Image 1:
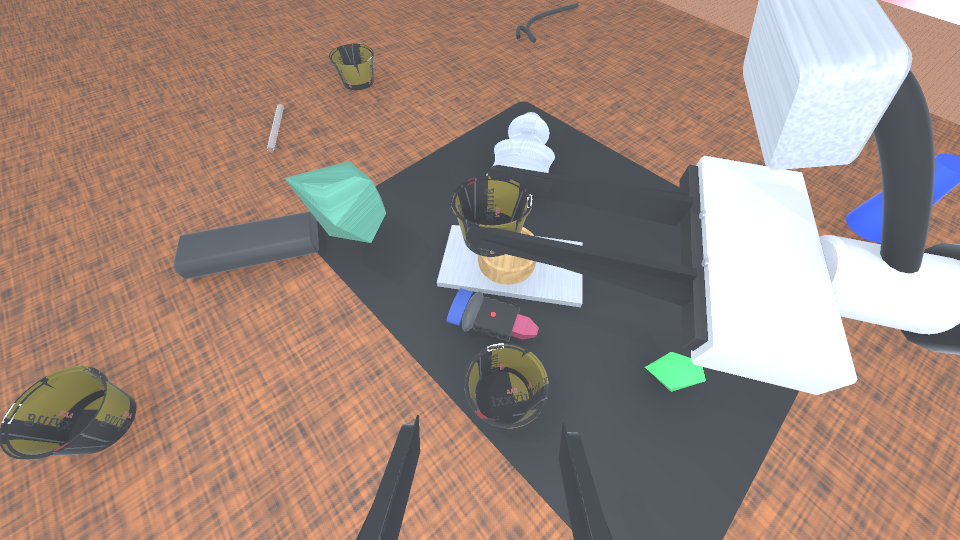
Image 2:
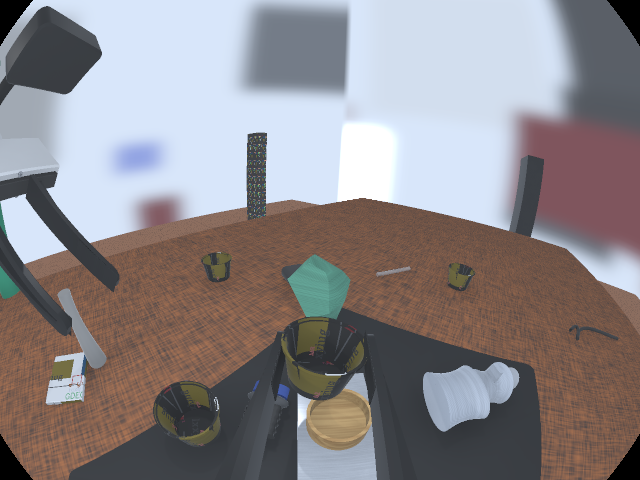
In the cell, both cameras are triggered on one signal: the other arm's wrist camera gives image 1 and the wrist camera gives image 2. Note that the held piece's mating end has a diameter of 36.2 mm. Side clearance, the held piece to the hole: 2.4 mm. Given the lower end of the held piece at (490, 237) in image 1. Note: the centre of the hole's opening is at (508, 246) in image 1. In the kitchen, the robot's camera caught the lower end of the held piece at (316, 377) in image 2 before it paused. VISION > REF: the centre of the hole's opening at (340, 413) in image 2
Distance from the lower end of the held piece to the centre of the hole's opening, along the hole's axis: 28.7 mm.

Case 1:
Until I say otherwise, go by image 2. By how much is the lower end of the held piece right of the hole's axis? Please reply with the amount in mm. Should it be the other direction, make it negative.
-18.8
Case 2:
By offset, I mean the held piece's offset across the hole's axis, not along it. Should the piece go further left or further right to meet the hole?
right
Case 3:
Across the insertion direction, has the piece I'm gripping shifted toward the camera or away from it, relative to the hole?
It has shifted away from the camera.
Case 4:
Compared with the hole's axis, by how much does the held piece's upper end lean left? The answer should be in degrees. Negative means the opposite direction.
-6
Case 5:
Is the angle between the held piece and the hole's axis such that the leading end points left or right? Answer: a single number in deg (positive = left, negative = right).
6
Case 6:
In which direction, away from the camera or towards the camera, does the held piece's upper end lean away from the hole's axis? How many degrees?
4° away
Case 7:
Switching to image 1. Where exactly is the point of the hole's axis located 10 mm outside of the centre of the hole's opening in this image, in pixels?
(509, 238)
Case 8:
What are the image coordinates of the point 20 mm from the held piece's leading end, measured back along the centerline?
(491, 214)
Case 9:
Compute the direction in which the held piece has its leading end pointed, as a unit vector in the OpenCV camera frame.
[0.01, 0.66, 0.75]
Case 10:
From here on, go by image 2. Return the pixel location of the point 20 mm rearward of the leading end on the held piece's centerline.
(322, 356)
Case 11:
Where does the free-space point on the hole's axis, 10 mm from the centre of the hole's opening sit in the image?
(341, 406)
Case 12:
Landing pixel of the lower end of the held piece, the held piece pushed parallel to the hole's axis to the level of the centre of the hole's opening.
(314, 400)
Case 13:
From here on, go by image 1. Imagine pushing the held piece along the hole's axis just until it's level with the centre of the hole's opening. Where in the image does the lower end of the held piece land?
(489, 261)
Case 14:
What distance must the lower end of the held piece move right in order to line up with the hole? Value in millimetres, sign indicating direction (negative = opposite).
13.2
